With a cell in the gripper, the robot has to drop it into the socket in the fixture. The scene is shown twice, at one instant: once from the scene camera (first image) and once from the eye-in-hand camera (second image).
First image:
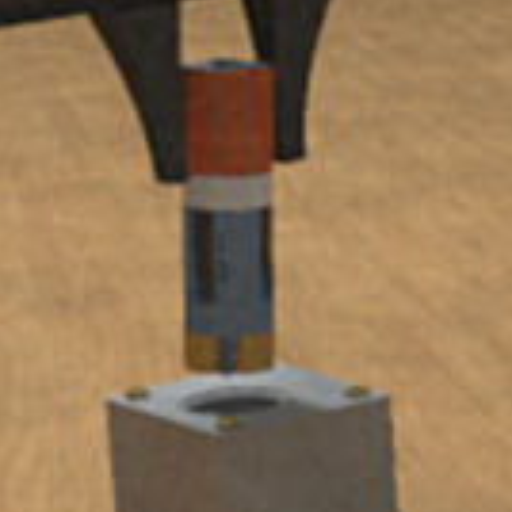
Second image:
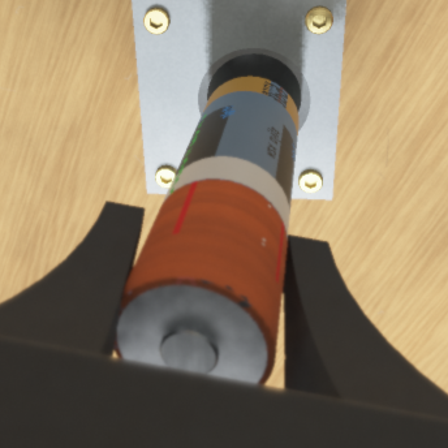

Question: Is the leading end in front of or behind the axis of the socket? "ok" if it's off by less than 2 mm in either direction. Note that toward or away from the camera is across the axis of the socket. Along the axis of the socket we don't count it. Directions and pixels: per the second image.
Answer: ok
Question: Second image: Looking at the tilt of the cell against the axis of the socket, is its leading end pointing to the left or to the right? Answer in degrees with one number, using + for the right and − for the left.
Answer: 4
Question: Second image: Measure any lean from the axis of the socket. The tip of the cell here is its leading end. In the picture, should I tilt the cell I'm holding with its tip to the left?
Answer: Yes
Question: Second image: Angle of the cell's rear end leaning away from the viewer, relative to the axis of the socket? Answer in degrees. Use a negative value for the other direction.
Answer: -1
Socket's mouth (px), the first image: [233, 399]
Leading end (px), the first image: [229, 366]
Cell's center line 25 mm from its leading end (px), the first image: [228, 260]
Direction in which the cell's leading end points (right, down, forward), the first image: [-0.01, 0.99, 0.17]
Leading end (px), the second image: [251, 120]
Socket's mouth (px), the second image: [253, 101]
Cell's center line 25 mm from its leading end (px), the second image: [236, 174]
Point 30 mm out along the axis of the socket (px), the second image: [247, 163]
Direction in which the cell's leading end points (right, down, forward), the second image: [0.21, -0.43, 0.88]
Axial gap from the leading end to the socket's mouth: 7.7 mm
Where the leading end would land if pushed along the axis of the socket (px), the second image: [252, 106]
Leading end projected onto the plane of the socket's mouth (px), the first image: [231, 398]
